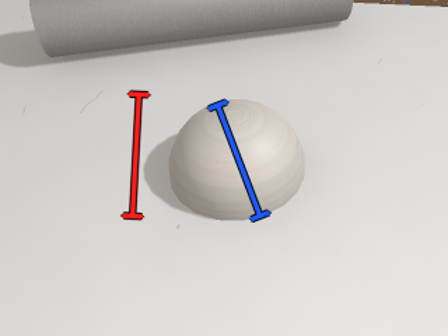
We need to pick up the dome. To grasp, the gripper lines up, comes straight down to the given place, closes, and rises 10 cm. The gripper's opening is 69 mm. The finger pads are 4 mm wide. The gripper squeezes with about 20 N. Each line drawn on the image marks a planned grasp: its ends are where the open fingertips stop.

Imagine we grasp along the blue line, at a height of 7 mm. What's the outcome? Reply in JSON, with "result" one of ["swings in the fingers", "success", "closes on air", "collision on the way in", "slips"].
{"result": "success"}
